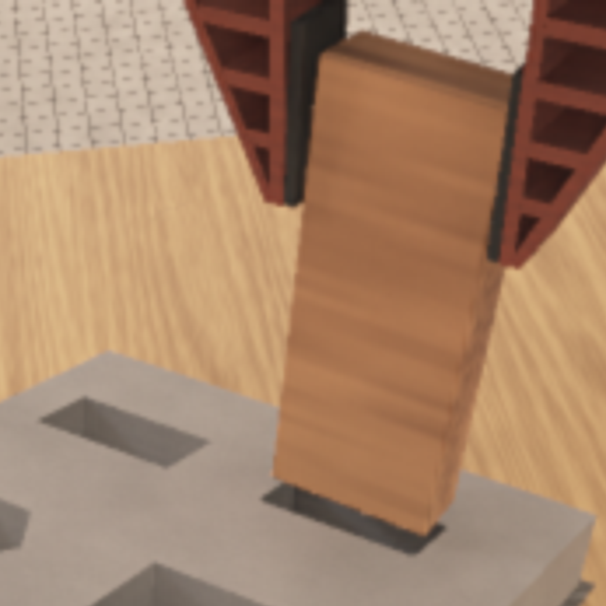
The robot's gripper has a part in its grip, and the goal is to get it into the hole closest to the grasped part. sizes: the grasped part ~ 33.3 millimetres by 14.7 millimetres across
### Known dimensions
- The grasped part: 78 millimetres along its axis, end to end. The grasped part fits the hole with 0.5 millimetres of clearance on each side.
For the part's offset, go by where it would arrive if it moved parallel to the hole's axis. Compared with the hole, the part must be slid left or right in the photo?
Left
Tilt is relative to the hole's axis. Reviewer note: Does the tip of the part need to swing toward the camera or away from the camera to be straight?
The tip needs to swing 7° toward the camera.
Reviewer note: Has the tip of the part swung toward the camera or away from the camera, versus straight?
The tip has swung 7° away from the camera.
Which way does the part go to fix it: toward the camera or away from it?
Toward the camera, 2.8 mm.
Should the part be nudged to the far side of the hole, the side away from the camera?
No
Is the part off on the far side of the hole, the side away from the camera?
Yes
